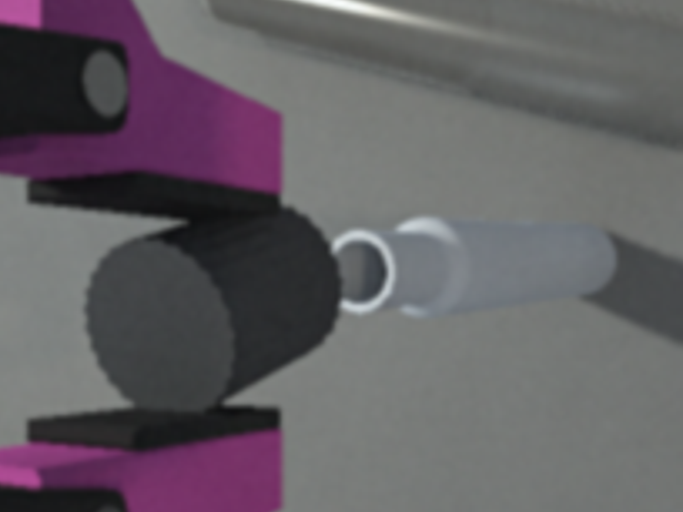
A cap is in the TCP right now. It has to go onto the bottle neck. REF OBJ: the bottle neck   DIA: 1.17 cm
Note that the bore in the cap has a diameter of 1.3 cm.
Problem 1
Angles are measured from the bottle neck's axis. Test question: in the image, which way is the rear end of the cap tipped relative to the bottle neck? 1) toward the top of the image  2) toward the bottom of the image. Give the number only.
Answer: 2

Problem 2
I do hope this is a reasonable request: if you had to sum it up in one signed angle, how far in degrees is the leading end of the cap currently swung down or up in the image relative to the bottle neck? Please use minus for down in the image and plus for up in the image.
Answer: +11.5°

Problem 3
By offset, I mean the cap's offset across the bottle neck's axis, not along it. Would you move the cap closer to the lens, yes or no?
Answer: No
